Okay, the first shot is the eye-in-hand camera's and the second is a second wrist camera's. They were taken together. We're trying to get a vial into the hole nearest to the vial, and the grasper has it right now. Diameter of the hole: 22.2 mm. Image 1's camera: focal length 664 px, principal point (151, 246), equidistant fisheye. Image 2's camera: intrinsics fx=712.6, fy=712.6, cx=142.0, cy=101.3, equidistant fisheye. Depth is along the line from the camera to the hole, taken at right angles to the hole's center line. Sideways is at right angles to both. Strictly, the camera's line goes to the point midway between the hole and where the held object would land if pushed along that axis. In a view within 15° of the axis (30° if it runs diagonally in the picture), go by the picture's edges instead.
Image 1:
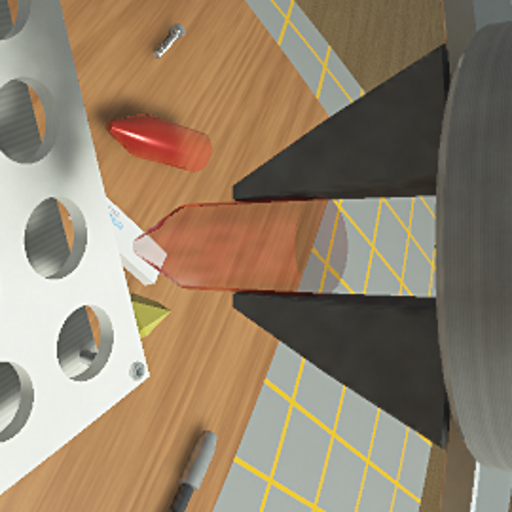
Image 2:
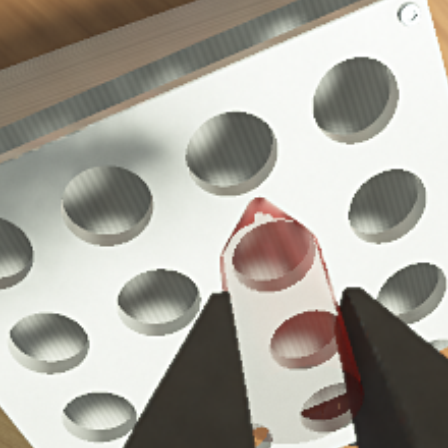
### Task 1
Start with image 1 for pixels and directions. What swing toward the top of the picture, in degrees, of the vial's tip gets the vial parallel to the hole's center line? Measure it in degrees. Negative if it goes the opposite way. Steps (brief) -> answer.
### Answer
Tip at (139, 246)
50 mm back along its center line: (320, 246)
If it were straight, that would be at (333, 266)
The difference has a component of 18.4 px toward the top of the picture
At about 5.31 px/mm, that's 18.4 / 5.31 = 3.5 mm
Its tail end leans asin(3.5 / 50) = 4° that way, so its tip points toward the bottom of the picture
=> +4
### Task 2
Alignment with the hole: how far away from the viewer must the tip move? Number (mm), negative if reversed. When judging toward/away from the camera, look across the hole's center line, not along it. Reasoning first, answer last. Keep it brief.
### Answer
Image 1: tip at (139, 246), hole at (57, 238)
Image 2: tip at (258, 206), hole at (232, 155)
Let g be the gap along the axis, d the offset away from image 1's camera, and s the offset downward in image 1
s ≈ -0.1 mm
In image 1 it looks 19.6 mm out along the axis: 0.66 g + 0.75 d = 19.6
In image 2 it looks 11.5 mm out along the axis: 0.46 g - 0.78 d + 0.42 s = 11.5
Solving: g = 27.8 mm, d = 1.6 mm
=> -1.6
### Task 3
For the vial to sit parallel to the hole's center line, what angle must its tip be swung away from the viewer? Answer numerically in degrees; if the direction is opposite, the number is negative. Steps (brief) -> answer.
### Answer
Tip at (139, 246)
50 mm back along its center line: (320, 246)
If it were straight, that would be at (333, 266)
The difference has a component of 12.8 px toward the viewer
At about 2.27 px/mm, that's 12.8 / 2.27 = 5.6 mm
Its tail end leans asin(5.6 / 50) = 6° that way, so its tip points away from the viewer
=> -6
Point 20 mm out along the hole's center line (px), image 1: (110, 243)
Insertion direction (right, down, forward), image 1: [-0.75, -0.08, 0.65]
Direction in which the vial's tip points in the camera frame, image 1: [-0.68, 0.00, 0.73]
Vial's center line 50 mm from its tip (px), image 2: (300, 404)
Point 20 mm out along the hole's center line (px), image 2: (250, 195)
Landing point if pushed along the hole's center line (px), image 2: (232, 148)
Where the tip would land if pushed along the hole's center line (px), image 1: (62, 238)
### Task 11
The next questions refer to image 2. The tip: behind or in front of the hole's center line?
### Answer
In front
